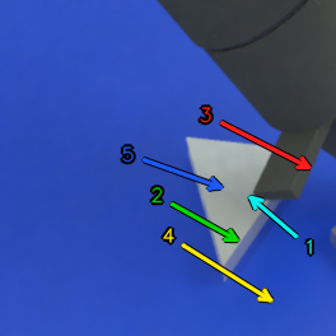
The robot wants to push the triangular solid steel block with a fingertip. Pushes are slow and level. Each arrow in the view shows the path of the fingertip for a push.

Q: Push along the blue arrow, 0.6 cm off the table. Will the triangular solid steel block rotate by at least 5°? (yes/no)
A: yes
